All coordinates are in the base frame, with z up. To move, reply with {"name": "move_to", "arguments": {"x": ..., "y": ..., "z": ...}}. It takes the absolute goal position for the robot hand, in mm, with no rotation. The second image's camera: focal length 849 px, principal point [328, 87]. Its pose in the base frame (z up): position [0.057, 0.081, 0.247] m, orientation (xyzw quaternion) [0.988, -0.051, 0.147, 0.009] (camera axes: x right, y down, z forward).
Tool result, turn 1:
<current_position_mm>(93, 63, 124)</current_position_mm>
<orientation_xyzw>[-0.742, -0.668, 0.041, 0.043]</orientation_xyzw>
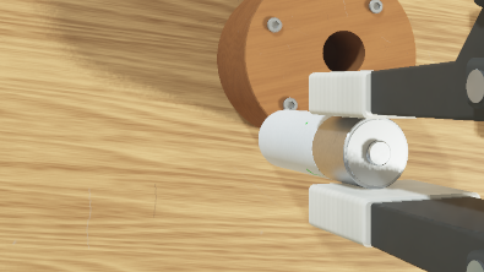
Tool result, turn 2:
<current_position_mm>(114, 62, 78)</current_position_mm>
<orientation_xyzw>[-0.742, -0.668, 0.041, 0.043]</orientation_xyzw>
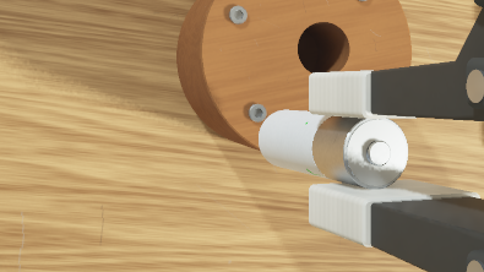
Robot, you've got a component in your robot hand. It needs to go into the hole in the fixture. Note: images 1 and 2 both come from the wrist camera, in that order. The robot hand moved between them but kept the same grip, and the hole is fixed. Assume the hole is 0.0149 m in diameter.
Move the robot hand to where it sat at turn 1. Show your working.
Now at (114, 62, 78)
Move by (-21, 1, 46)
x: 114 - 21 = 93
y: 62 + 1 = 63
z: 78 + 46 = 124
Answer: {"name": "move_to", "arguments": {"x": 93, "y": 63, "z": 124}}
